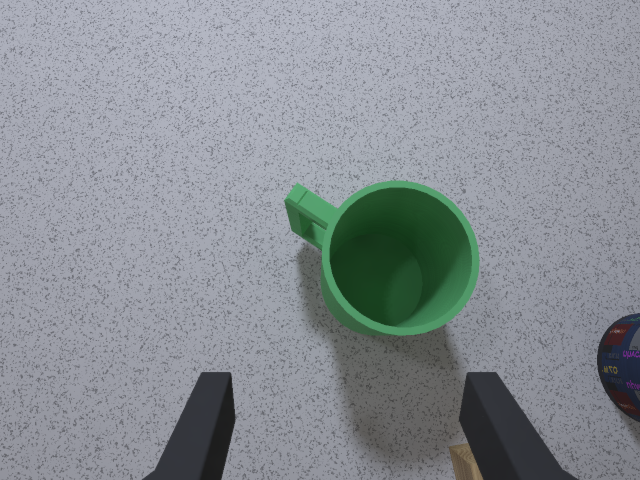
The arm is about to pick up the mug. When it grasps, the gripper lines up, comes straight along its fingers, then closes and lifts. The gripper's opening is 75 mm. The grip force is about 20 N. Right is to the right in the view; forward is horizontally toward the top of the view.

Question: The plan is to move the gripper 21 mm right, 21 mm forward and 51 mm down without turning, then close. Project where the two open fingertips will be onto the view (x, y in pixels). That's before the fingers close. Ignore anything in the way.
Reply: (304, 332) and (466, 332)

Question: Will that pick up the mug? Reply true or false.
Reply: false
